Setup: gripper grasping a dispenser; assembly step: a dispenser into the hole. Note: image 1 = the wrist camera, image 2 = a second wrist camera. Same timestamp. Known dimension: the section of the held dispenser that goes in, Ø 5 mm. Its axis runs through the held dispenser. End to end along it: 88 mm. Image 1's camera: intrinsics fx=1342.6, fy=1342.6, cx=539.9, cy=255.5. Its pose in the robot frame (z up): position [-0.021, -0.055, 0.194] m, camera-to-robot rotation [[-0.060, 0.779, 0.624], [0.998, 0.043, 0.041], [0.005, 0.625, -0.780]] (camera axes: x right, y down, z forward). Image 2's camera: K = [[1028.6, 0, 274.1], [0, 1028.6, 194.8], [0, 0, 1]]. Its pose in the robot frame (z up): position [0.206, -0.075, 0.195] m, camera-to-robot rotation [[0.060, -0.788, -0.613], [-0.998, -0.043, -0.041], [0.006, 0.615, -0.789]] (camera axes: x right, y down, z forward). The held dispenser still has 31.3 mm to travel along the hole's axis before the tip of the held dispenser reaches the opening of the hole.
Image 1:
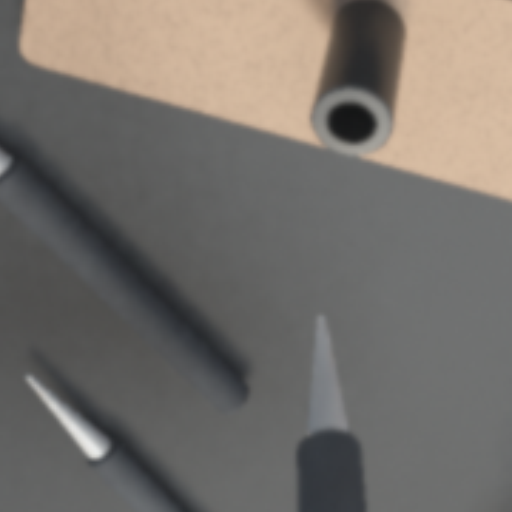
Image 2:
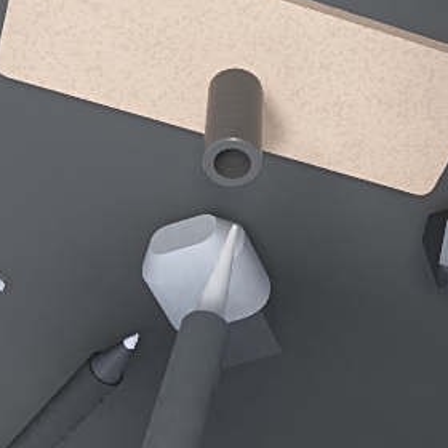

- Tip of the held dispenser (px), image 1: [321, 318]
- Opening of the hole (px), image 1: [351, 123]
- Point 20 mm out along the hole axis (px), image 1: [335, 206]
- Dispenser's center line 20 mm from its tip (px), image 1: [327, 428]
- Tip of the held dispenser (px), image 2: [234, 227]
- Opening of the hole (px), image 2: [232, 163]
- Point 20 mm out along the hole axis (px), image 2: [229, 228]
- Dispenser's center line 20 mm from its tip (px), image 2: [210, 310]
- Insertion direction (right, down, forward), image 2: [-0.01, -0.61, 0.79]
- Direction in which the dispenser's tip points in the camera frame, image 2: [0.15, -0.61, 0.78]
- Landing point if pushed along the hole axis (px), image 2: [238, 122]
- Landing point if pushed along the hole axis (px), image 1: [347, 178]
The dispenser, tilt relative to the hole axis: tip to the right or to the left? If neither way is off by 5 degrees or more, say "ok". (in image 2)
Right
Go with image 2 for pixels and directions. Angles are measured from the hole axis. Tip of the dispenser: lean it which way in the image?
Left
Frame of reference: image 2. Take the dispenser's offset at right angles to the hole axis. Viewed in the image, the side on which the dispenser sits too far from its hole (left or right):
Right
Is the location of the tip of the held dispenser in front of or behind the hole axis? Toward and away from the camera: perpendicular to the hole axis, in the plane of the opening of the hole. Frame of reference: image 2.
In front
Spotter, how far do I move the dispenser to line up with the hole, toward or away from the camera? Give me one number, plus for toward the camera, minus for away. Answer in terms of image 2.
-9.8 mm
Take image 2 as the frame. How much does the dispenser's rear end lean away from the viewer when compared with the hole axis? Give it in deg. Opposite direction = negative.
1
